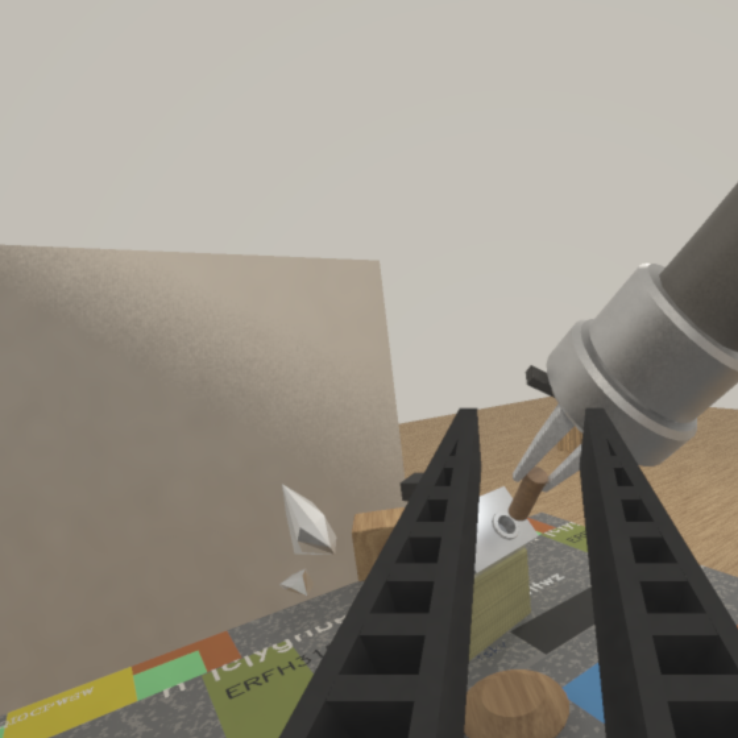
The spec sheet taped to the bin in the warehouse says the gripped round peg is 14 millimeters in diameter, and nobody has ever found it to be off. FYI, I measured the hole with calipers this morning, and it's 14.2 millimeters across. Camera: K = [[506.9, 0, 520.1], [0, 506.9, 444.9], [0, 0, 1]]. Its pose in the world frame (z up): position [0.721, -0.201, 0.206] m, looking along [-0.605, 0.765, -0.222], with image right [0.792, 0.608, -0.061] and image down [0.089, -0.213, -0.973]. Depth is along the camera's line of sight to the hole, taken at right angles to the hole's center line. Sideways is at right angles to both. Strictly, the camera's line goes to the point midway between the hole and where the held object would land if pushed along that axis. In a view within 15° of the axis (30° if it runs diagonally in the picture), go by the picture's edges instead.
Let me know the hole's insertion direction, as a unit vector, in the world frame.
[-0.75, 0.00, -0.66]

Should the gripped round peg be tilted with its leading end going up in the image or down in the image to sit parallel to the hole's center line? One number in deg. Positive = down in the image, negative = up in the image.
-14

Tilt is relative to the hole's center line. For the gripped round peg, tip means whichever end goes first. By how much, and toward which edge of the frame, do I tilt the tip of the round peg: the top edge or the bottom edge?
14° toward the top edge

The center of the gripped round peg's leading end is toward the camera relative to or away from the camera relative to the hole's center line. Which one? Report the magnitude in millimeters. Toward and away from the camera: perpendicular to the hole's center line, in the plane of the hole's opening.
0.8 mm toward

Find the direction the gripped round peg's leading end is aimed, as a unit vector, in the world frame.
[-0.57, 0.12, -0.81]

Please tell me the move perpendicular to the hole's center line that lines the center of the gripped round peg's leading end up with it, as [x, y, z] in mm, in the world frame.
[0.4, 0.9, -0.4]

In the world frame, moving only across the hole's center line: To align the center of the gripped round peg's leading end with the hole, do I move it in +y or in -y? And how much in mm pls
0.9 mm +y

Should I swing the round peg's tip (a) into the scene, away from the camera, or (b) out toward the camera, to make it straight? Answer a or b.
b

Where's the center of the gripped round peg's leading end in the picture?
[518, 512]

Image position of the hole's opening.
[506, 524]

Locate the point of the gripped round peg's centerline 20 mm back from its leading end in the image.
[528, 492]

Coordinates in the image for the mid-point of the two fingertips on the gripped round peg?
[529, 484]

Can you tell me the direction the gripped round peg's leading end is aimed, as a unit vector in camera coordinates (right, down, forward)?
[-0.33, 0.72, 0.62]

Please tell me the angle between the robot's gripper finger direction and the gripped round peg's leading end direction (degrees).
15

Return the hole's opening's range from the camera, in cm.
34.4 cm

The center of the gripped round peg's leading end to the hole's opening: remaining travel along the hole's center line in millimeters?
15.3 mm

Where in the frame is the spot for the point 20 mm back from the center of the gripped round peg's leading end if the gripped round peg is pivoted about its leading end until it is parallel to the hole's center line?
[535, 496]

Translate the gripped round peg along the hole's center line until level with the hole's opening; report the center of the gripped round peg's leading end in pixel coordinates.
[505, 524]
